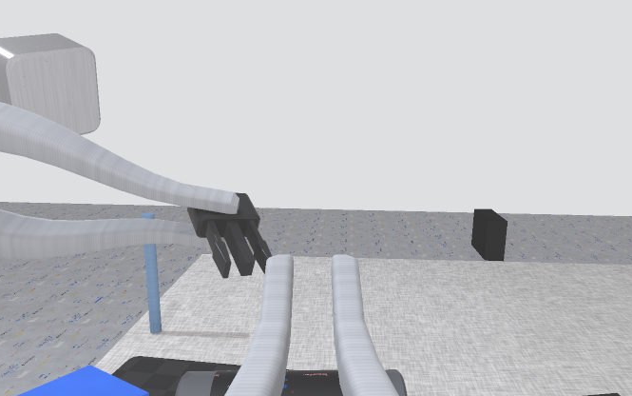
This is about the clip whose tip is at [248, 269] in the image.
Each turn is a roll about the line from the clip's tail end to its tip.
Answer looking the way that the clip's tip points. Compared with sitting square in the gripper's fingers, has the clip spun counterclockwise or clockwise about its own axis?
counterclockwise
